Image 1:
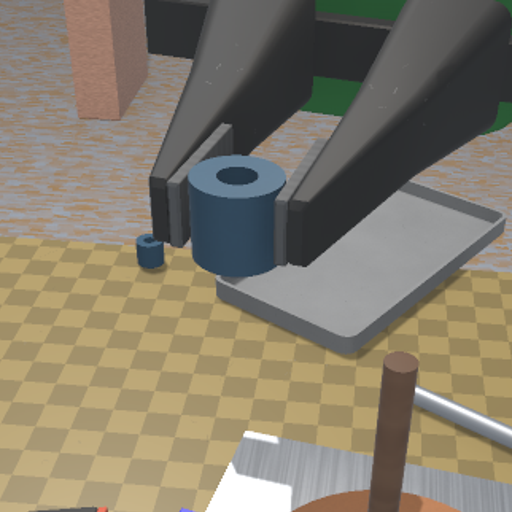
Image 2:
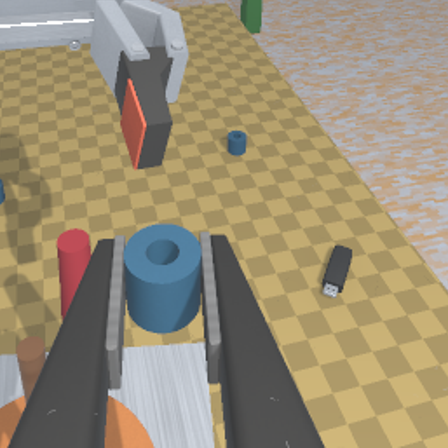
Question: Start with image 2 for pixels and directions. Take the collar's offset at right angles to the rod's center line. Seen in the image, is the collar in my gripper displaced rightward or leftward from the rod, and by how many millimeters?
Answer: Rightward, 30.3 mm

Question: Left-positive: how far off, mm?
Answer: -30.3 mm
